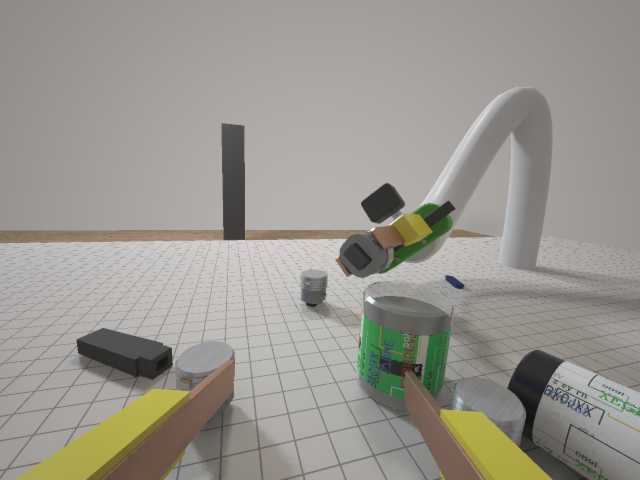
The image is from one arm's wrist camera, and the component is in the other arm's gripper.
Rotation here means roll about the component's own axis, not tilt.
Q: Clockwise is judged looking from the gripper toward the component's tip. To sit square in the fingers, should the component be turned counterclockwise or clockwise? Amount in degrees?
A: 9.7° counterclockwise
